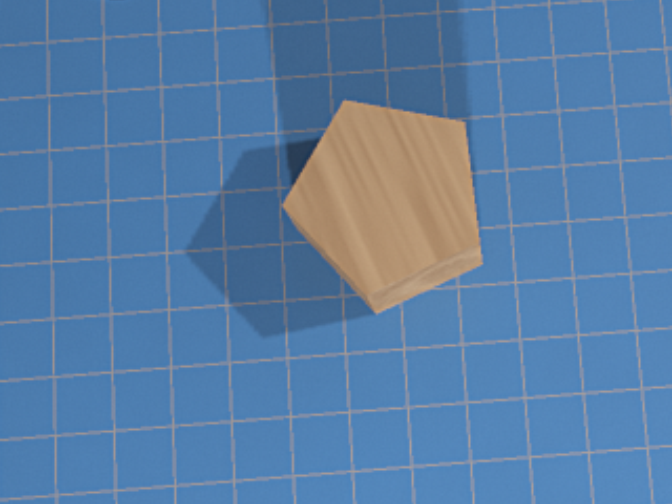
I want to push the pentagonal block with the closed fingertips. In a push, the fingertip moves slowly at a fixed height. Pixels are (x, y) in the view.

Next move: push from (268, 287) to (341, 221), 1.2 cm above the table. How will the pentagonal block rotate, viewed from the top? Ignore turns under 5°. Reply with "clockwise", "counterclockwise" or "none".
clockwise
